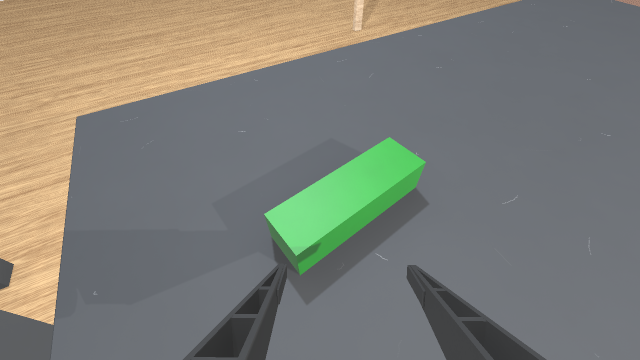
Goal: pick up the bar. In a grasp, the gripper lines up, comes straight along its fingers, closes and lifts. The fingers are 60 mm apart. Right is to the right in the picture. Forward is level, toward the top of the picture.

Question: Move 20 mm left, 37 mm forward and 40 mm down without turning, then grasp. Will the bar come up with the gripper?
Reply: No

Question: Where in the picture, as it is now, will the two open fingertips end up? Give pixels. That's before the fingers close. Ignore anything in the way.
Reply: [269, 240] and [354, 241]

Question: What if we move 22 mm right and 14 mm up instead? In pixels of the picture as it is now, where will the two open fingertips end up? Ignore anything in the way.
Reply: [330, 258] and [462, 259]

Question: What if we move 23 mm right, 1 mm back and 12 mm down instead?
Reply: [333, 281] and [446, 282]

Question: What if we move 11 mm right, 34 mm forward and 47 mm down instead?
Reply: [313, 249] and [397, 249]

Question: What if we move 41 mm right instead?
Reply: [368, 269] and [489, 270]

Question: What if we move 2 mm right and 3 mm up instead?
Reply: [290, 268] and [412, 269]

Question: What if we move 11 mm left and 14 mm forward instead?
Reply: [269, 244] and [381, 245]

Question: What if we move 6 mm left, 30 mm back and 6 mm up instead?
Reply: [266, 336] and [411, 338]
